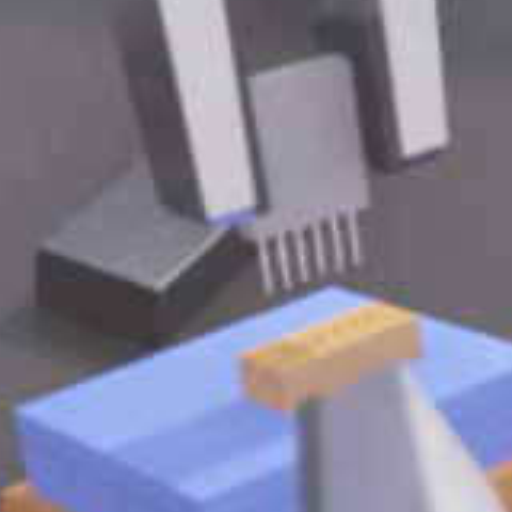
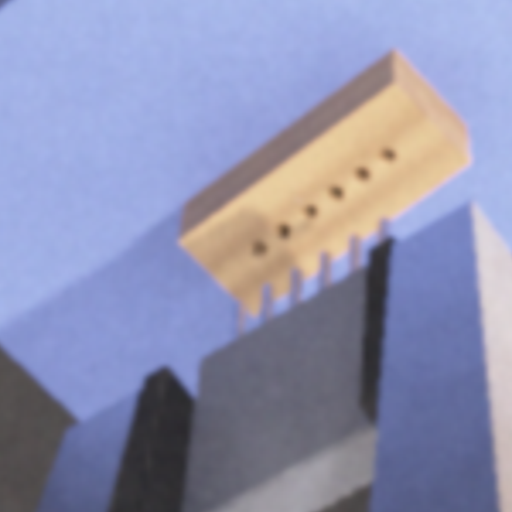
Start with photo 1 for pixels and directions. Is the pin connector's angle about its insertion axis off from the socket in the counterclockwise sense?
No.

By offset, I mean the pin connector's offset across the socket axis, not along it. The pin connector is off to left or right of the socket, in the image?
Left

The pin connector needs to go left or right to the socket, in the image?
Right

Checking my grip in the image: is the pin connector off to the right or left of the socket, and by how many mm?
Left, 0.7 mm
